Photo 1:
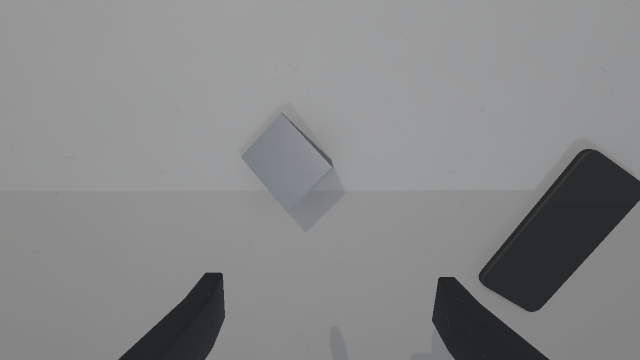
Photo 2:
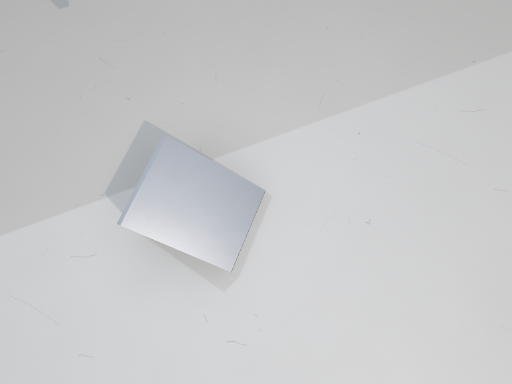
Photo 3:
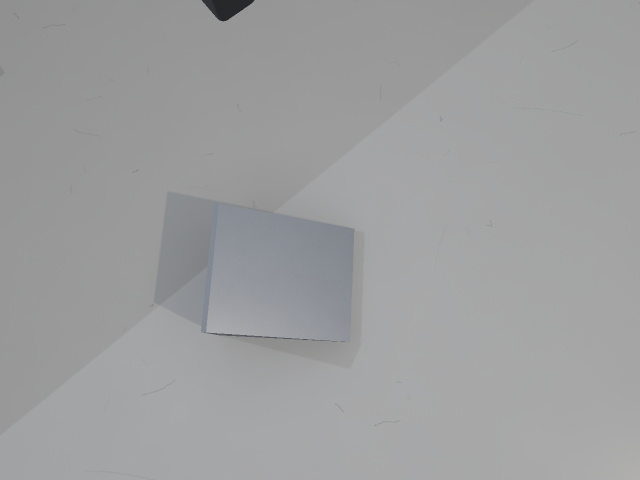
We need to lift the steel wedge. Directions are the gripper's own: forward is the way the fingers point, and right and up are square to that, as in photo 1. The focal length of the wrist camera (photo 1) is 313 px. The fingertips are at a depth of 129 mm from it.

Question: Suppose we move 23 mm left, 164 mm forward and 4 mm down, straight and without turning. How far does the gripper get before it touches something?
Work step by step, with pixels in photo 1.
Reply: Path of the gripper's tip: (330, 298) to (295, 189)
Height above the table: 157 mm to -7 mm
After 159 mm, a finger hits the table at (345, 181).
Answer: About 159 mm
